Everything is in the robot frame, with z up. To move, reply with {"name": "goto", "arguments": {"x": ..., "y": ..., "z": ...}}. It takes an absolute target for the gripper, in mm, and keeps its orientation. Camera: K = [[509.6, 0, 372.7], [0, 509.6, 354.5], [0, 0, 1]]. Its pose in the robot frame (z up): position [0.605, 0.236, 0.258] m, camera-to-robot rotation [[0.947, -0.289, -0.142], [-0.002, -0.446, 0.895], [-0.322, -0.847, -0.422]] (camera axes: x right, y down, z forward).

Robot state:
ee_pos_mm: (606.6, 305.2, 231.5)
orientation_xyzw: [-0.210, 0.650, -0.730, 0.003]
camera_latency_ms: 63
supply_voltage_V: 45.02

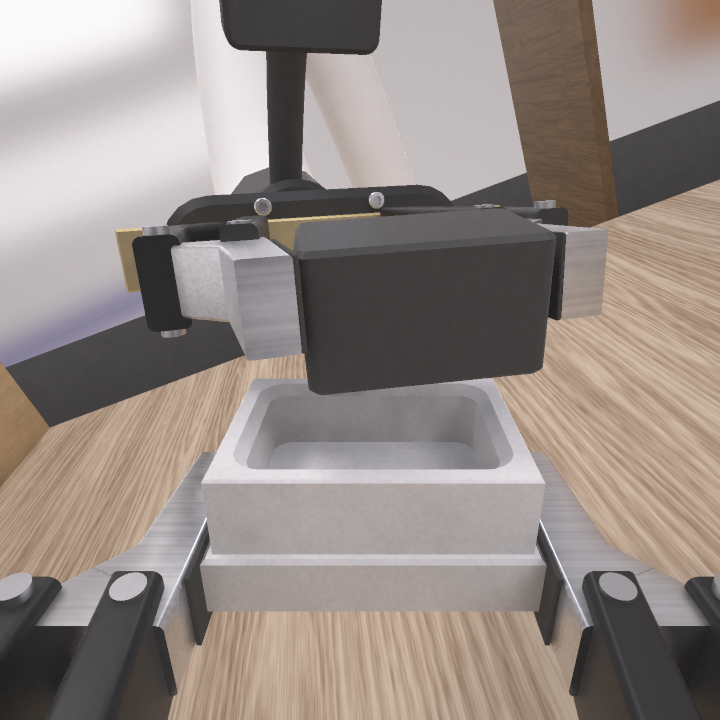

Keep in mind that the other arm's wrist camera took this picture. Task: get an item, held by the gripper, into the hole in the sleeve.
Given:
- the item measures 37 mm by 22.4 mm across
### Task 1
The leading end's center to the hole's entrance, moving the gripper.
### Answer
{"name": "goto", "arguments": {"x": 596.5, "y": 299.6, "z": 225.0}}
